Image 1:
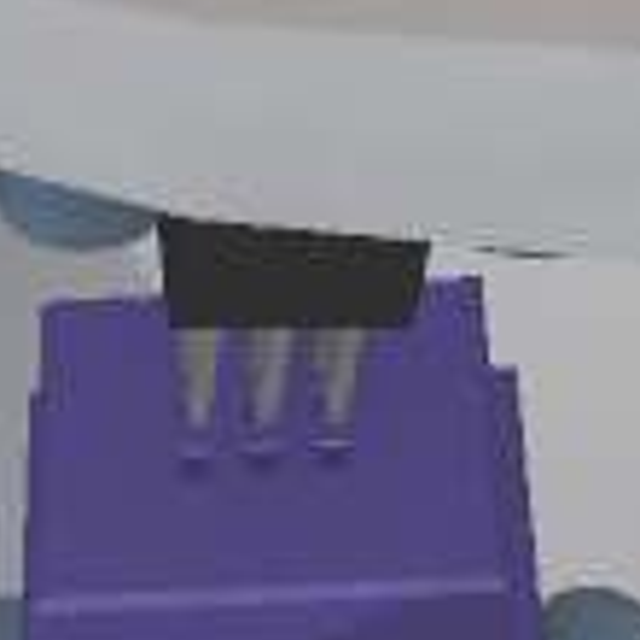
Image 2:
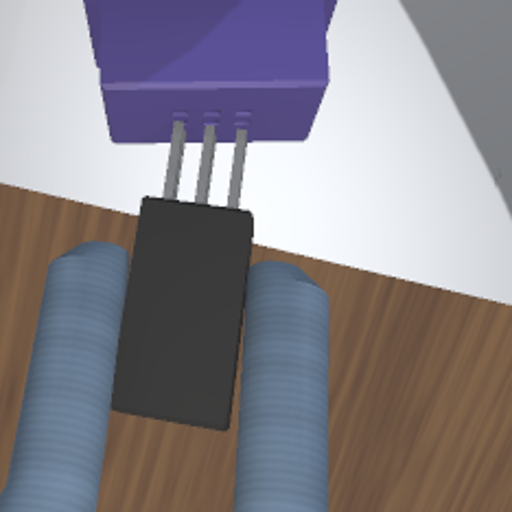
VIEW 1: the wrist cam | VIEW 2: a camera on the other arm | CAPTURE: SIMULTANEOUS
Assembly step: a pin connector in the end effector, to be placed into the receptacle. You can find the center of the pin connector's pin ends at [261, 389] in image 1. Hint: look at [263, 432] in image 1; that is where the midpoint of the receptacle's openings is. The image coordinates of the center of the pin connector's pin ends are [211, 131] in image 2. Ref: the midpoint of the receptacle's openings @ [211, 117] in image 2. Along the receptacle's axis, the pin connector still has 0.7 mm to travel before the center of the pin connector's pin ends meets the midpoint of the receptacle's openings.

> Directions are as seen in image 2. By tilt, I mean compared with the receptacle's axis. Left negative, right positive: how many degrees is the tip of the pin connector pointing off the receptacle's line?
10°

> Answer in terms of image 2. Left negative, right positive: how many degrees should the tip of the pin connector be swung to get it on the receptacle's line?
-10°

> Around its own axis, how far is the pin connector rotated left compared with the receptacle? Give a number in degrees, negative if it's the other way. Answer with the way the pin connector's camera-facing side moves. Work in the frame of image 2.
5

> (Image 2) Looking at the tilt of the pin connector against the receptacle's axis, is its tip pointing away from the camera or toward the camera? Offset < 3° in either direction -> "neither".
neither

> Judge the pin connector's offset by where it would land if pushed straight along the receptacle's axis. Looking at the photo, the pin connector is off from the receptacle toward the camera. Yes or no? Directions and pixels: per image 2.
No

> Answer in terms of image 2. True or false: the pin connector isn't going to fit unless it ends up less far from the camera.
True
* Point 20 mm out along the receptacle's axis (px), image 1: [223, 42]
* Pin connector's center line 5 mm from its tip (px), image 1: [276, 298]
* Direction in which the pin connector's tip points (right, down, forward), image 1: [-0.07, 0.67, 0.74]
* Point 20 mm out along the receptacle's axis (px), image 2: [220, 380]
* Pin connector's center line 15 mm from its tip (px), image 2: [184, 319]
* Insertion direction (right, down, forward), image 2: [0.00, -0.91, 0.41]
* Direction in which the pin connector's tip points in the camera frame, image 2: [0.17, -0.91, 0.37]
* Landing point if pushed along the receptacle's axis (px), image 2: [211, 123]
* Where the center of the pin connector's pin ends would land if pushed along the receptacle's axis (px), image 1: [262, 401]
